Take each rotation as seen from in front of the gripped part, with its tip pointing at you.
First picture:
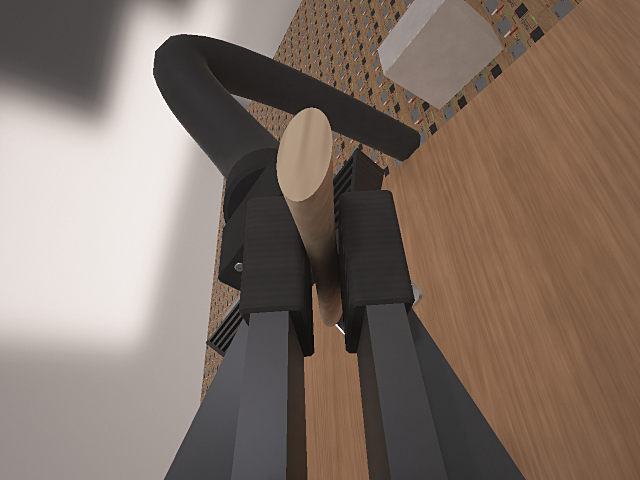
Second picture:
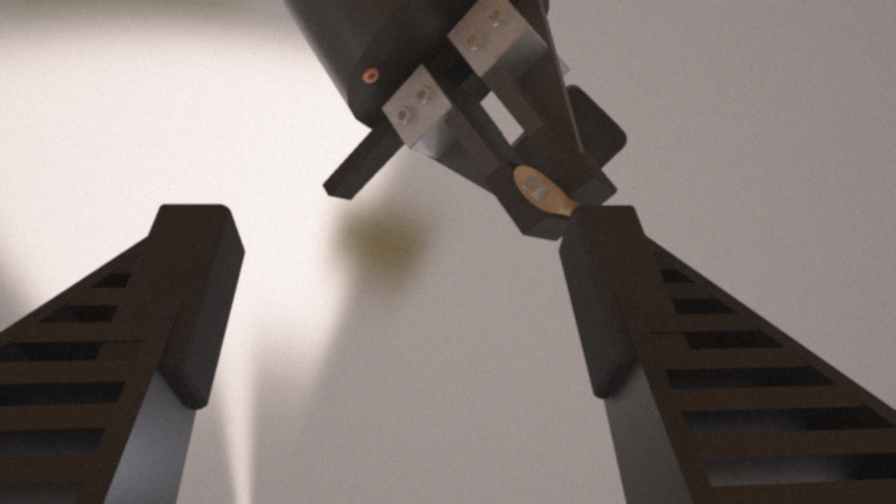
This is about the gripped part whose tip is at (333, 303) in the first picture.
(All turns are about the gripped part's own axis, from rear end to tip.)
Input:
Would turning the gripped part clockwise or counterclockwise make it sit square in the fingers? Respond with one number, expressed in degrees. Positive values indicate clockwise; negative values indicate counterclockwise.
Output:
8
